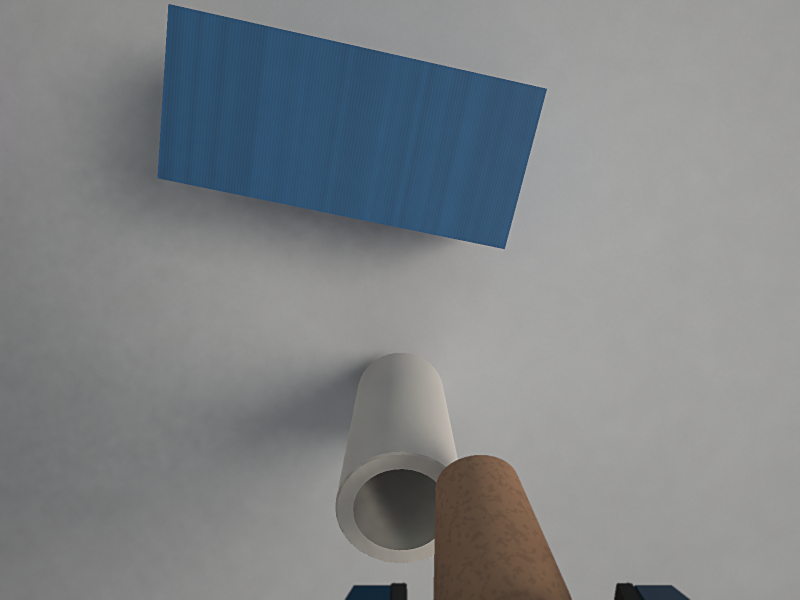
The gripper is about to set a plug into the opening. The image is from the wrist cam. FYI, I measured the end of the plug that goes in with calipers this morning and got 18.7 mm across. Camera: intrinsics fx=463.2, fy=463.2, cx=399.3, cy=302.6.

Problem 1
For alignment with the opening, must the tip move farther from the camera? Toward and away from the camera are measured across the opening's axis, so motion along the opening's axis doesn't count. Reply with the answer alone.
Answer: Yes
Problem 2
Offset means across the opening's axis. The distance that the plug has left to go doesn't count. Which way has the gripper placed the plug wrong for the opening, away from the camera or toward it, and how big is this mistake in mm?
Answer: Toward the camera, 9.4 mm.
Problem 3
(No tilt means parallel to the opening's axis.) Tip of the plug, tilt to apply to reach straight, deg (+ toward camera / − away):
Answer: -10°
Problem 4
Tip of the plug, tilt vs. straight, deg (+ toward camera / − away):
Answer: 10°
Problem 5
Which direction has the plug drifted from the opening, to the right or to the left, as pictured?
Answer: It has drifted to the right.
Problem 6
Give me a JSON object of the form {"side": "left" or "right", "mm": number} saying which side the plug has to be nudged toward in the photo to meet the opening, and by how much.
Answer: {"side": "left", "mm": 14.7}
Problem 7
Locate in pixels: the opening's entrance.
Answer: (401, 510)
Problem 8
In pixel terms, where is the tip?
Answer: (477, 486)
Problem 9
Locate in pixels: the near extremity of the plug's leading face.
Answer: (475, 455)
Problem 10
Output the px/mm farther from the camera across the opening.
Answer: 4.3
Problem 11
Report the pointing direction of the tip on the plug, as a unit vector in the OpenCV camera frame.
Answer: [0.00, -0.42, 0.91]
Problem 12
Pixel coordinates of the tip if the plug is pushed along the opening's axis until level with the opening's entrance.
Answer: (471, 462)
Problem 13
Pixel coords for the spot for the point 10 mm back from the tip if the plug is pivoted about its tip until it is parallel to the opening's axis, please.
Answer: (487, 528)
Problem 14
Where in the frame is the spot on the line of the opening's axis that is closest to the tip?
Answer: (401, 538)
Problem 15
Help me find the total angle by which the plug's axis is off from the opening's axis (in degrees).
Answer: 10
